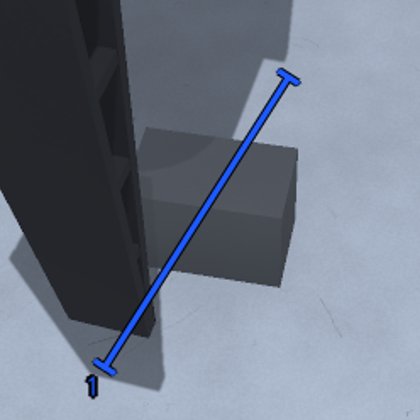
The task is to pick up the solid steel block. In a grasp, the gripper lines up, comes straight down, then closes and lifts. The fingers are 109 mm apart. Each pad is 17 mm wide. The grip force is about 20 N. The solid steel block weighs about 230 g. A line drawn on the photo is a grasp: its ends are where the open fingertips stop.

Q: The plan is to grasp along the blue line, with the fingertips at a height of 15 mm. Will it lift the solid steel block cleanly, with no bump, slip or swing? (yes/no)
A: yes
